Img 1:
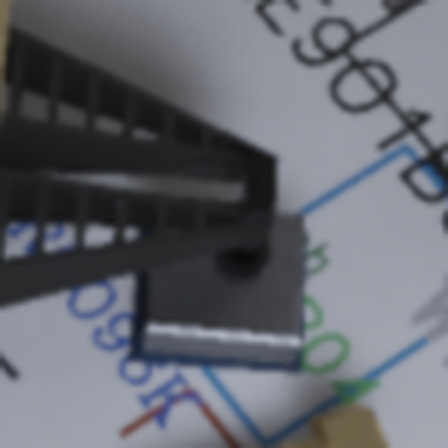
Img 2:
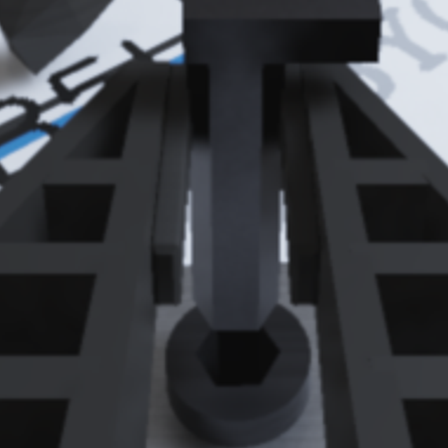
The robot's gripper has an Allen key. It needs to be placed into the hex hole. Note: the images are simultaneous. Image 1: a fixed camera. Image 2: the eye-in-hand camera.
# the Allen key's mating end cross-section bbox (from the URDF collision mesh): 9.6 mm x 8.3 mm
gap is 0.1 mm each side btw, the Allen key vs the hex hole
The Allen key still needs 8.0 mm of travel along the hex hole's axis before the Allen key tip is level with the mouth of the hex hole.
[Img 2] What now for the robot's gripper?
It's lined up and straight, so push it straight in.
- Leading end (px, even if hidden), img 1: (244, 237)
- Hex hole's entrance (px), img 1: (241, 251)
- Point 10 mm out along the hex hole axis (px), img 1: (246, 234)
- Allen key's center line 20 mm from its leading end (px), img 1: (253, 204)
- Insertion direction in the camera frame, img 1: [-0.06, 0.43, 0.90]
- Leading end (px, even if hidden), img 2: (235, 302)
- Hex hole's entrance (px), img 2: (237, 352)
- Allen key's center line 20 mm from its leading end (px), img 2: (235, 159)
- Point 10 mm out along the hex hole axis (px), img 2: (235, 288)
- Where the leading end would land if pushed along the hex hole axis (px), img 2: (237, 352)
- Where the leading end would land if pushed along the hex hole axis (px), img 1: (241, 250)
